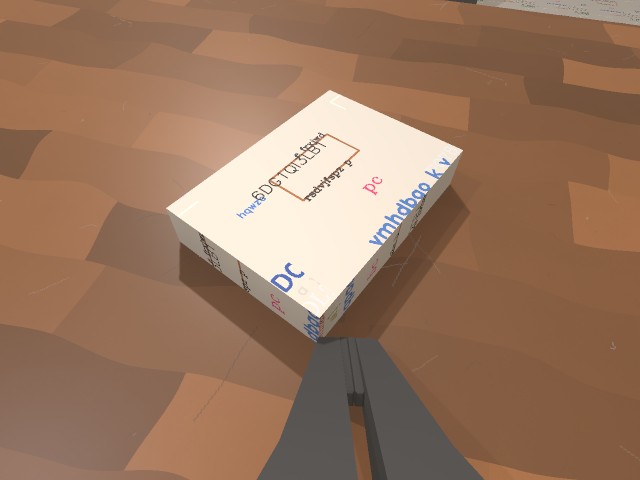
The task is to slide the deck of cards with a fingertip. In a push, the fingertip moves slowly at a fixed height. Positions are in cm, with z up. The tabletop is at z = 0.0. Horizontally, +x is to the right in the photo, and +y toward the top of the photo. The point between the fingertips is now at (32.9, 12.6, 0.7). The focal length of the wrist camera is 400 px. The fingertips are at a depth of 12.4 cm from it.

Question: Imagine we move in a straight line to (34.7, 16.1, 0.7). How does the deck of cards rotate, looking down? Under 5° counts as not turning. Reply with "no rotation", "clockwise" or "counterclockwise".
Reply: no rotation
